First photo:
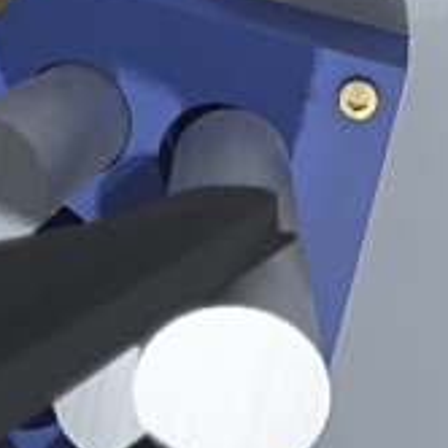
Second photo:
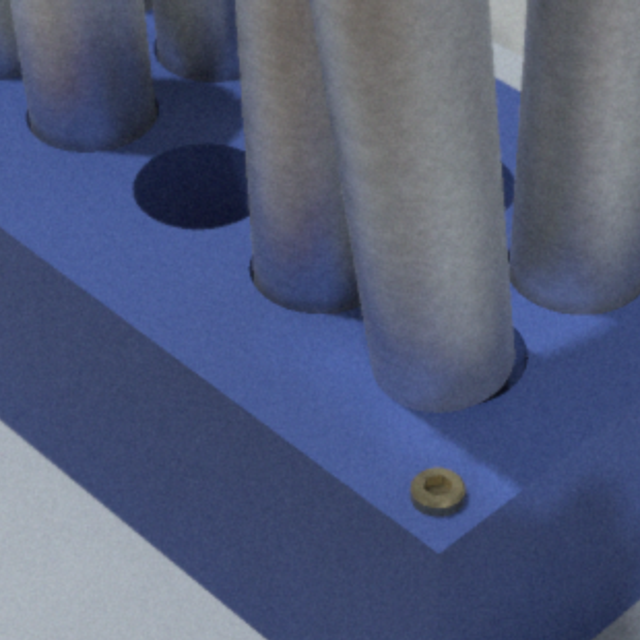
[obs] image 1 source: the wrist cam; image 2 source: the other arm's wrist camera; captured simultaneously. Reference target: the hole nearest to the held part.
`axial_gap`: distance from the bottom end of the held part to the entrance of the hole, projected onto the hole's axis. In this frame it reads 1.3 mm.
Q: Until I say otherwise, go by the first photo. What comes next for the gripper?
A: Swing the held part's back end 8° left and 2° up in the image, pivoting on its tip. Shift the held part 2.2 mm left. Then slide it straight in.
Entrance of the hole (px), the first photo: (217, 161)
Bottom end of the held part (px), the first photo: (231, 164)
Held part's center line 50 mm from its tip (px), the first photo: (231, 291)
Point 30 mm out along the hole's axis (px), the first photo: (177, 216)
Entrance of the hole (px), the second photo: (452, 353)
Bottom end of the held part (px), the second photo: (442, 356)
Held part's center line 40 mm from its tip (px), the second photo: (408, 68)
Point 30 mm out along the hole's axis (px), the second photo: (460, 127)
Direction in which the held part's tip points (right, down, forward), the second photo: [0.10, 0.57, 0.81]
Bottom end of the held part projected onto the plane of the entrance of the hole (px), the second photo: (442, 365)
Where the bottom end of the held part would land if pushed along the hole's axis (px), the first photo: (232, 162)
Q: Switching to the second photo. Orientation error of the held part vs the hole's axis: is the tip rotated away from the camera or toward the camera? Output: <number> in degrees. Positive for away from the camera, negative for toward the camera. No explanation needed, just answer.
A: 6
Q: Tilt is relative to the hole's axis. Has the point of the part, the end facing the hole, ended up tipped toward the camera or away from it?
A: Away from it
